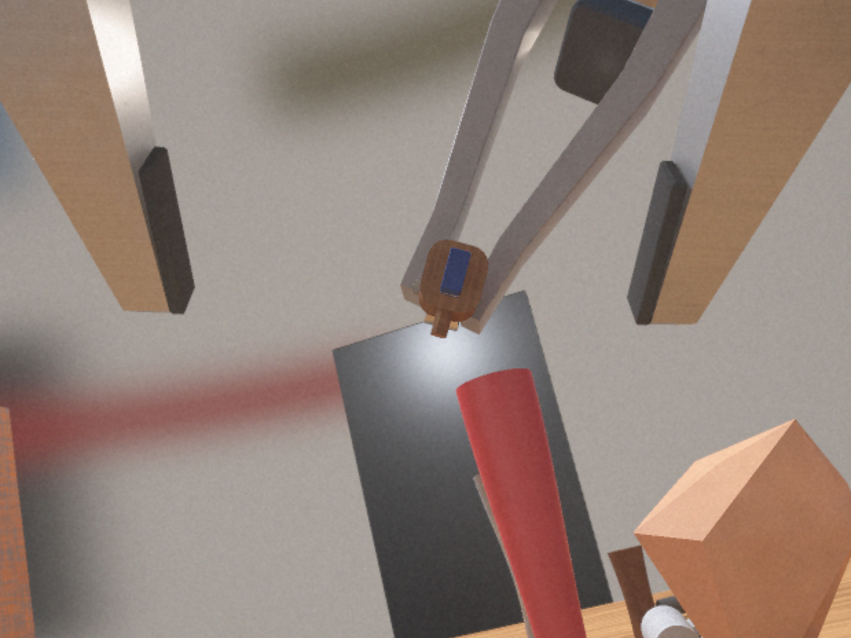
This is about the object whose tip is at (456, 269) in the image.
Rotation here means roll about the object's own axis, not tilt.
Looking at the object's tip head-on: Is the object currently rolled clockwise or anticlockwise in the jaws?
Anticlockwise
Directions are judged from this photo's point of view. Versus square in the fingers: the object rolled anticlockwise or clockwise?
Anticlockwise
